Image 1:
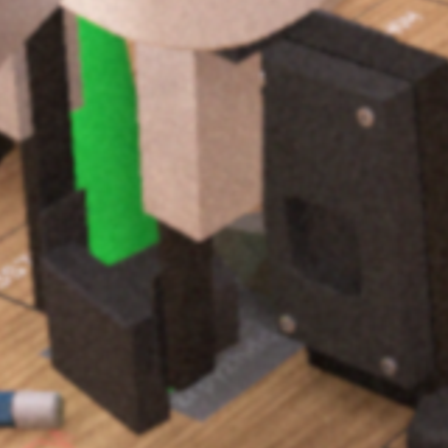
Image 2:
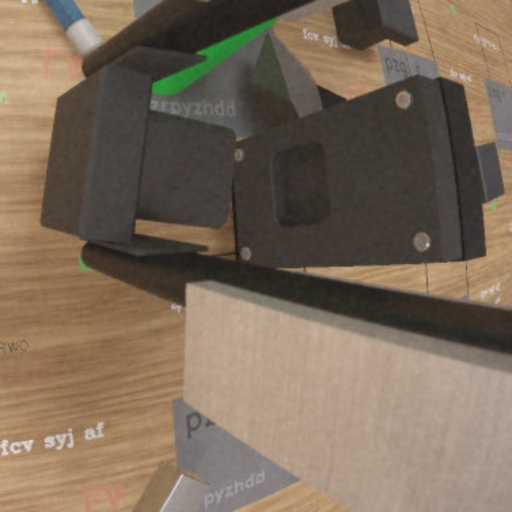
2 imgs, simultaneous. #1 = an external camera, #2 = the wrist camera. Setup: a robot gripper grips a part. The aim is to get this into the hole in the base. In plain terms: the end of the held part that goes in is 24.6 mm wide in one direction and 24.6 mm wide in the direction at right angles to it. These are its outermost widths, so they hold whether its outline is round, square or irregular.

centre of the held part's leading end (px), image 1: (206, 288)
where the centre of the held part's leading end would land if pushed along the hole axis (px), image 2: (319, 181)
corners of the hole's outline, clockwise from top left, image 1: (282, 192), (355, 220), (363, 304), (292, 274)
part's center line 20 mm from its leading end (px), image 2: (133, 166)
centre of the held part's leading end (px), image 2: (204, 178)

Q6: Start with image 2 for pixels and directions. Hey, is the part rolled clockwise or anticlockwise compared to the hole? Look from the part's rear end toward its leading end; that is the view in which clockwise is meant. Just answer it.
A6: clockwise

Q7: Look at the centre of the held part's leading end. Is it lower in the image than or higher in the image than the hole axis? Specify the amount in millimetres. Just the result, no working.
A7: 1.6 mm higher

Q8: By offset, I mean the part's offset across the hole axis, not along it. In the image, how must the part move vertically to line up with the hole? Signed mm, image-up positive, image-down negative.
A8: -1.6 mm
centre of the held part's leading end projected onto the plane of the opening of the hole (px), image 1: (319, 216)

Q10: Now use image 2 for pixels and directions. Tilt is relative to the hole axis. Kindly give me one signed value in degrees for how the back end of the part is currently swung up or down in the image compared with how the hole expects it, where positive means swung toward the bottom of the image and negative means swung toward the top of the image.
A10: -8°

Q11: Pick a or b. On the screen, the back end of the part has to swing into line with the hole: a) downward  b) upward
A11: a
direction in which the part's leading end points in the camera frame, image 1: [0.70, -0.47, 0.54]
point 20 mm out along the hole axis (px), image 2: (249, 185)
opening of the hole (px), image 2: (298, 185)
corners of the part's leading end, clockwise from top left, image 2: (185, 136), (237, 126), (226, 230), (175, 224)

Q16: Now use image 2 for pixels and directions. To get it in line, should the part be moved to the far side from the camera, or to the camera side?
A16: To the far side from the camera, 9.6 mm.

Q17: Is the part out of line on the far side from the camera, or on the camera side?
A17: On the camera side, 9.6 mm.
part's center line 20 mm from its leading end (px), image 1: (142, 321)
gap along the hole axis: 42.4 mm
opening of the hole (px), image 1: (323, 248)
